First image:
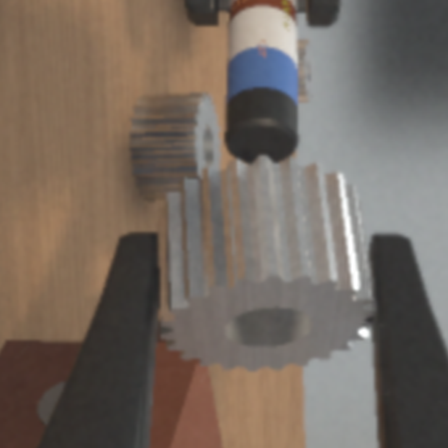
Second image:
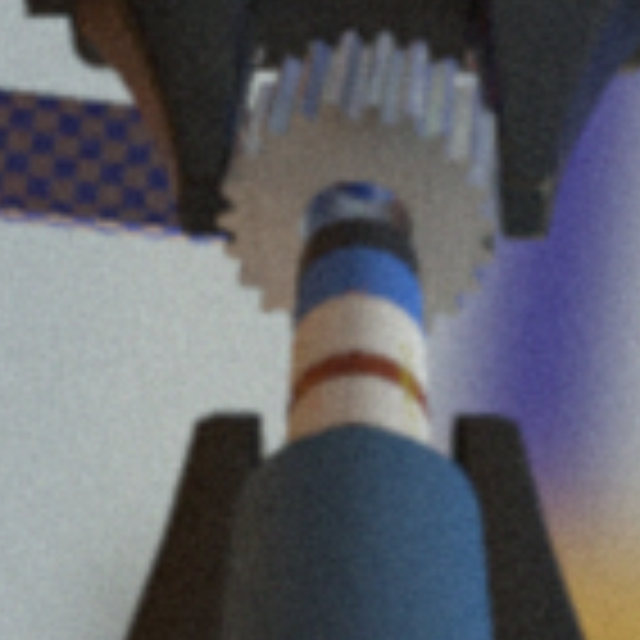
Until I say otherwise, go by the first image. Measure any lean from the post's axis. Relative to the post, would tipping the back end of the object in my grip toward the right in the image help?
No
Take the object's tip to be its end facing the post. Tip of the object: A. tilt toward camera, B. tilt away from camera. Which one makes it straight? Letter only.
B
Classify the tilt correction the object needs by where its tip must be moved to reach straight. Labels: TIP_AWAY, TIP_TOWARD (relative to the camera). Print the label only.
TIP_AWAY
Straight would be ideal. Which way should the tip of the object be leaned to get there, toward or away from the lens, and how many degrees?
Away from the lens, 2°
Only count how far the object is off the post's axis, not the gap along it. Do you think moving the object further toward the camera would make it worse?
Yes
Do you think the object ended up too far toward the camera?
Yes
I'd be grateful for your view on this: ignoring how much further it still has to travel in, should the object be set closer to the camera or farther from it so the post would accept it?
farther
